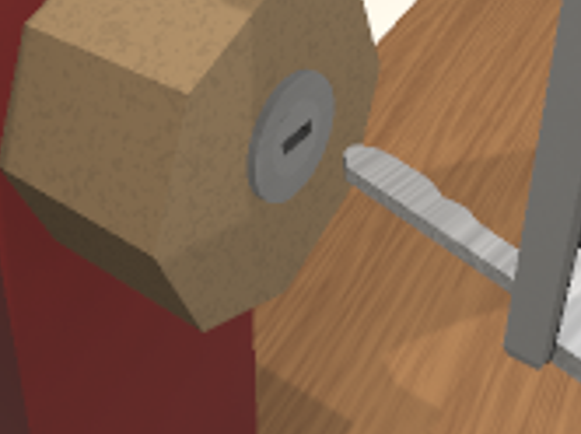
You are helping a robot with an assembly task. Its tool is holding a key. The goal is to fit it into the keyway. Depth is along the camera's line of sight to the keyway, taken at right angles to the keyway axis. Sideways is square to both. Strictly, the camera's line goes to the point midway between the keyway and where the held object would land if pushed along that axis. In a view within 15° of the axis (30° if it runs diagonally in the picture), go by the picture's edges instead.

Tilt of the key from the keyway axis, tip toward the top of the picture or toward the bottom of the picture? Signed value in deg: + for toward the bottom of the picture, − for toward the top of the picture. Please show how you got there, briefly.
Tip at (348, 153)
30 mm back along its center line: (509, 260)
If it were straight, that would be at (526, 229)
The difference has a component of 35.4 px toward the bottom of the picture
At about 7.14 px/mm, that's 35.4 / 7.14 = 5.0 mm
Its back end leans asin(5.0 / 30) = 10° that way, so its tip points toward the top of the picture
So: -10
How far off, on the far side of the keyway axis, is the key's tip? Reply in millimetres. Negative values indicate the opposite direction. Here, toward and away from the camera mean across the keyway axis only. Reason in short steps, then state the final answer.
Tip at (348, 153), keyway at (296, 137)
Gap along the axis ≈ 10.7 mm
Pushed straight in, it lands at (294, 130)
Its miss has a component of 4.7 px to the near side
Scale that way ≈ 2.8 px/mm
Offset = 4.7 / 2.8 = 1.7 mm
So: -1.7
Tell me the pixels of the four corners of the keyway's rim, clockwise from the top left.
(282, 142), (310, 119), (310, 133), (282, 157)
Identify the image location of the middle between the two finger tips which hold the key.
(557, 321)
